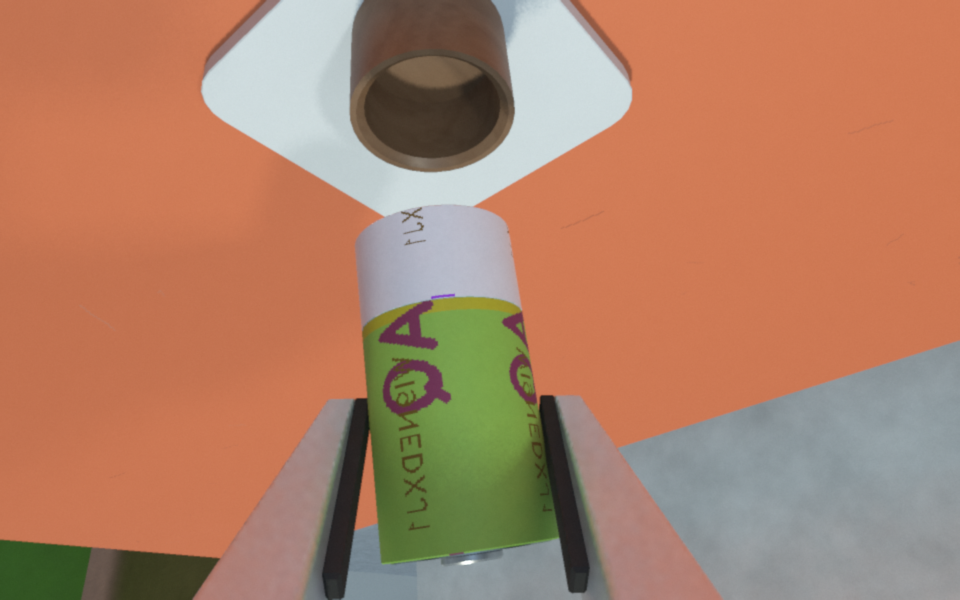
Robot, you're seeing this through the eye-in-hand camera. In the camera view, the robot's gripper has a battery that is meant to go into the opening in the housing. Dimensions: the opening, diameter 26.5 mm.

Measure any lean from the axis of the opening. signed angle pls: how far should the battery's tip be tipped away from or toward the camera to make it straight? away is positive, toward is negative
+11°

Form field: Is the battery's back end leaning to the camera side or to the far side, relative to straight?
The back end leans 11° to the far side.

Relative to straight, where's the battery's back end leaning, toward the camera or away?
It's leaning away from the camera.

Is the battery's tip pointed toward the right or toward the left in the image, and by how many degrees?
Toward the left, 4°

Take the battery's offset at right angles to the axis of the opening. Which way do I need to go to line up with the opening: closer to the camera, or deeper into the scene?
Deeper into the scene.

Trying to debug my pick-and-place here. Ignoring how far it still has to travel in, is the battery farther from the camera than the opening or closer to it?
Closer

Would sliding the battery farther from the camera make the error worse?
No

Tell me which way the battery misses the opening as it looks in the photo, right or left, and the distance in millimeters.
Left, 1.3 millimeters

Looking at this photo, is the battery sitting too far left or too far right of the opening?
It's sitting too far left.
